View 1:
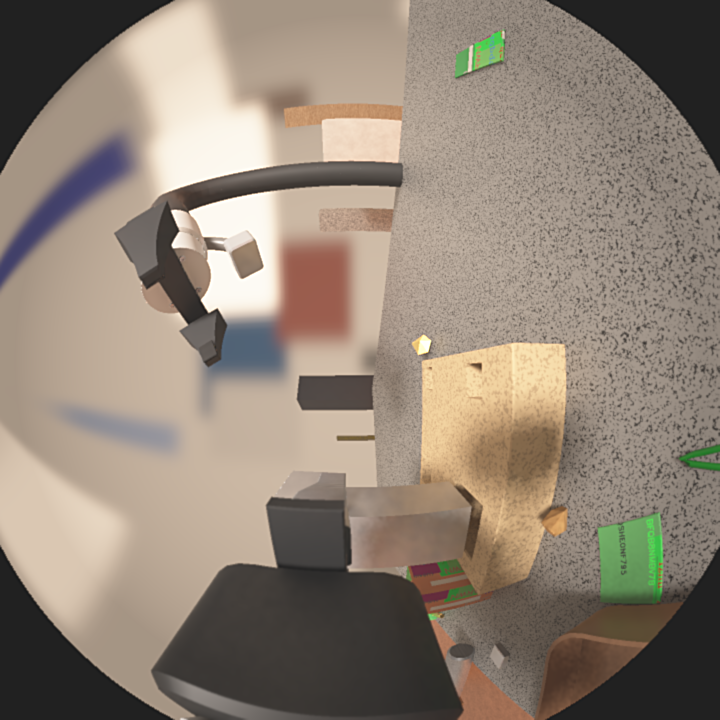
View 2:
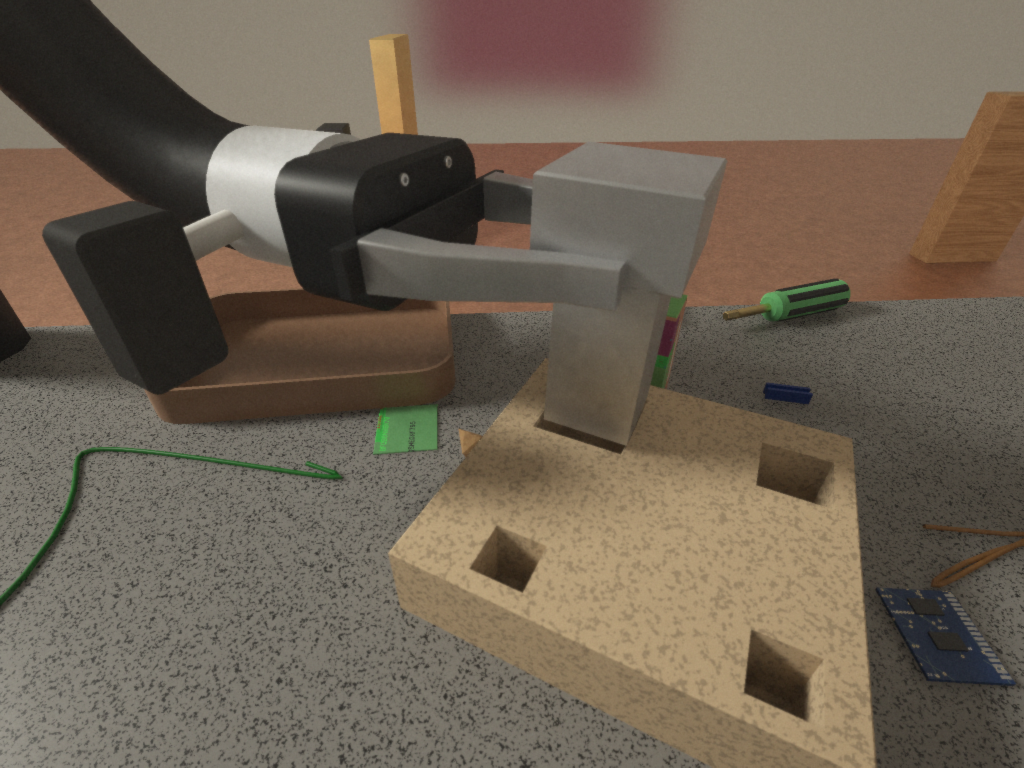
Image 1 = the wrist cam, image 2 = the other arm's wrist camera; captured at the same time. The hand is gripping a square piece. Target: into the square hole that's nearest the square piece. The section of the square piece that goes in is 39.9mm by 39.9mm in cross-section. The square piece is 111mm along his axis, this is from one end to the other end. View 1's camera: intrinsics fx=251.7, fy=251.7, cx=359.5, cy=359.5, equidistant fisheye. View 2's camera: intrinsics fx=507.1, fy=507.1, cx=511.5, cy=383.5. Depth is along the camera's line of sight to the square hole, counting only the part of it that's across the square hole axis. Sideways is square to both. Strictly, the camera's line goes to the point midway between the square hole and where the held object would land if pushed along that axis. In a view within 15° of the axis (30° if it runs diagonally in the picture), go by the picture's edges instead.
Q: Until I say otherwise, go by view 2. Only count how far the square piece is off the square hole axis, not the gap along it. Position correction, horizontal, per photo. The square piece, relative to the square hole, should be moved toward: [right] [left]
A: Left
